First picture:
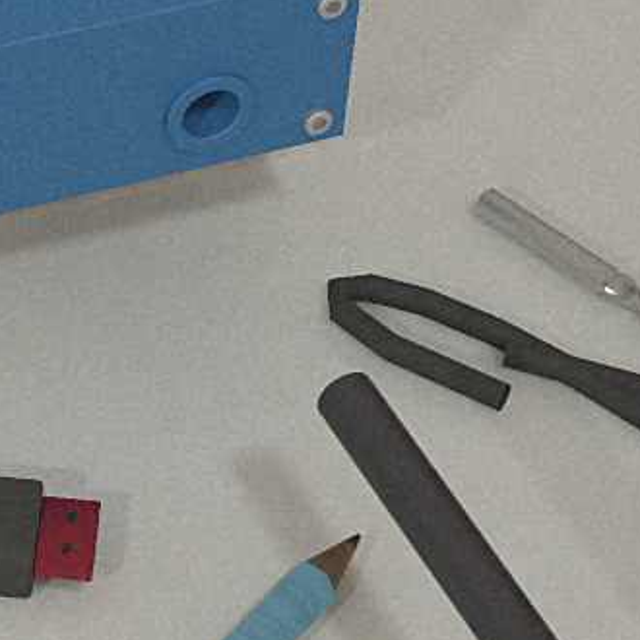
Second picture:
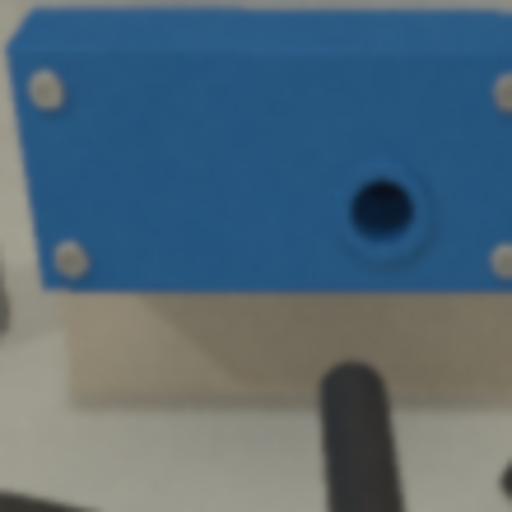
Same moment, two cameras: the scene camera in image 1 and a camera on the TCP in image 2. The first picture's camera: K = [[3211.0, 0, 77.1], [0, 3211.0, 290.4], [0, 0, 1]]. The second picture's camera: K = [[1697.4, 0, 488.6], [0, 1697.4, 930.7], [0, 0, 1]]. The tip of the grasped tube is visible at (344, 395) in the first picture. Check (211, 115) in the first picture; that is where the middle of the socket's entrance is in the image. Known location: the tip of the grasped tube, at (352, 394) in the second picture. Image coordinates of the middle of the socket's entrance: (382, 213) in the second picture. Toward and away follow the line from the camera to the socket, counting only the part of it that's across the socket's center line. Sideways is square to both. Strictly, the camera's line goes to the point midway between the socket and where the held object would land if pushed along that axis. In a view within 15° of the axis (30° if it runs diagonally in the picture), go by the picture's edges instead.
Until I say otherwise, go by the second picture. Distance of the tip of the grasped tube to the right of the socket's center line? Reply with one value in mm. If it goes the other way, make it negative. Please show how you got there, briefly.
Tip at (352, 394), socket at (382, 213)
Gap along the axis ≈ 59.7 mm
Pushed straight in, it lands at (362, 237)
Its miss has a component of 19.2 px left
Scale that way ≈ 6.49 px/mm
Offset = 19.2 / 6.49 = 3.0 mm
Final answer: -3.0

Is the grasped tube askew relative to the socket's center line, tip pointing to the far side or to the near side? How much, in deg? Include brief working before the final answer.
Tip at (352, 394)
30 mm back along its center line: (365, 501)
If it were straight, that would be at (346, 501)
The difference has a component of 1.9 px to the near side
At about 7.99 px/mm, that's 1.9 / 7.99 = 0.2 mm
Its rear end leans asin(0.2 / 30) = 0° that way
Final answer: 0°
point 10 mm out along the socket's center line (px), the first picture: (236, 156)
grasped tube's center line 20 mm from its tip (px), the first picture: (410, 488)
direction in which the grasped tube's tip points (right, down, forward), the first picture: [-0.42, -0.65, 0.64]
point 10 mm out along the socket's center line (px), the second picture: (382, 235)
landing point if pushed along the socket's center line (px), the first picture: (191, 136)

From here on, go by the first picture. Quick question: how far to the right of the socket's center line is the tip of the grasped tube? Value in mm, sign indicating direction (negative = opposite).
-4.5

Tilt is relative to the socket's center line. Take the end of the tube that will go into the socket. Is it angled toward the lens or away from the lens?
Toward the lens
